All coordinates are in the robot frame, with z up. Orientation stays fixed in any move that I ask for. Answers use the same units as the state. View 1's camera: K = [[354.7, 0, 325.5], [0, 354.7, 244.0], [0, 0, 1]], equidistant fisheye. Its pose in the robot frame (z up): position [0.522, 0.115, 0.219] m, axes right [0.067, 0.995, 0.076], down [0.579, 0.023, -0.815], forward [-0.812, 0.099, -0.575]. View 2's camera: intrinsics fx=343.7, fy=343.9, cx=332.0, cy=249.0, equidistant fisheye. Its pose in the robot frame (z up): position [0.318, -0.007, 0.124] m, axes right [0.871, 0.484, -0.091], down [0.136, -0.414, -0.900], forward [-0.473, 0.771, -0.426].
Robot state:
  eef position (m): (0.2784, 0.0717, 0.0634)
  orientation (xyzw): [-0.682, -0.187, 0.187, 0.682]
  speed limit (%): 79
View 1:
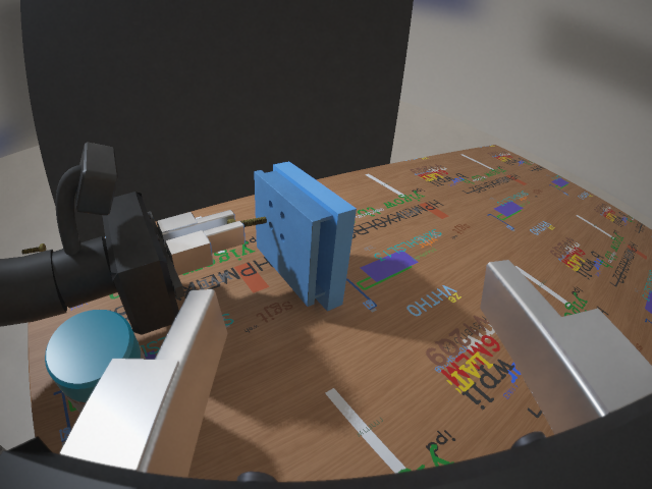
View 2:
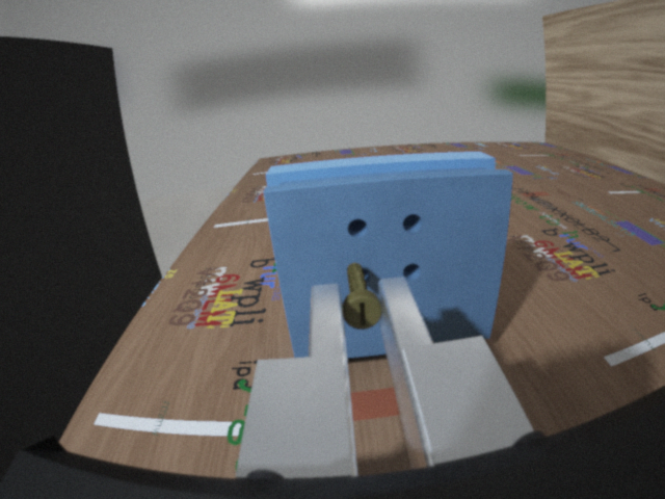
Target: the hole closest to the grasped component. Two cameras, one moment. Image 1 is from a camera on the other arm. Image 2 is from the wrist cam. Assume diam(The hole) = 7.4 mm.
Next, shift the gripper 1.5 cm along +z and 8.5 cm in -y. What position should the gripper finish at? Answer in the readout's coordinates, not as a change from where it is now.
(0.2784, -0.0133, 0.0784)
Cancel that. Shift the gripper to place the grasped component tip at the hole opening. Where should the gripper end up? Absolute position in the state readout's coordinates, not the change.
(0.2785, 0.0763, 0.0577)
